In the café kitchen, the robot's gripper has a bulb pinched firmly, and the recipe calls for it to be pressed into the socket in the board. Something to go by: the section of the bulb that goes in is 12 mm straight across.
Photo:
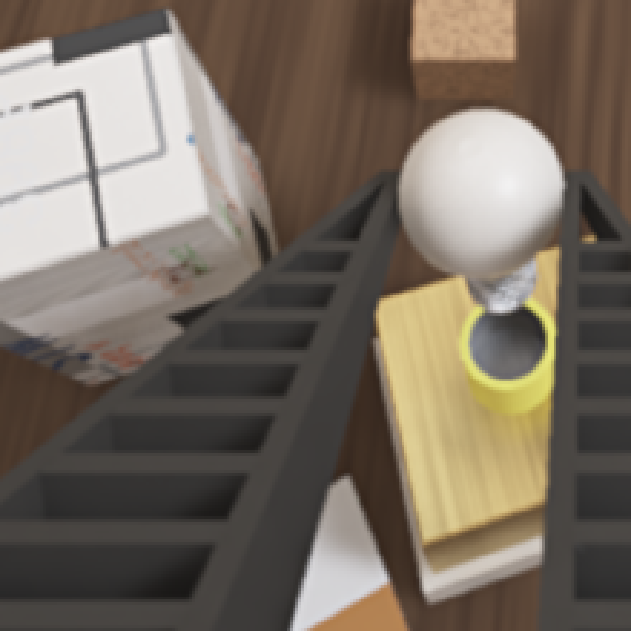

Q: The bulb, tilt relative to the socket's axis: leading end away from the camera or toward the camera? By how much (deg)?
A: Toward, 5°
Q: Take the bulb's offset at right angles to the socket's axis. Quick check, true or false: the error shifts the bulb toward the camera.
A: False
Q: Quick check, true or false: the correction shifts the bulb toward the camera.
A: True
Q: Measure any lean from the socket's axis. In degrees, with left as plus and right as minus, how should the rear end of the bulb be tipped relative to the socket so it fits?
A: -3°
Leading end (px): (502, 279)
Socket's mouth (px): (508, 340)
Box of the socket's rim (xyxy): [468, 301, 547, 381]
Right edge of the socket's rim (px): (547, 334)
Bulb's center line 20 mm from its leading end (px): (487, 216)
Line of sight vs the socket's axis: 20°
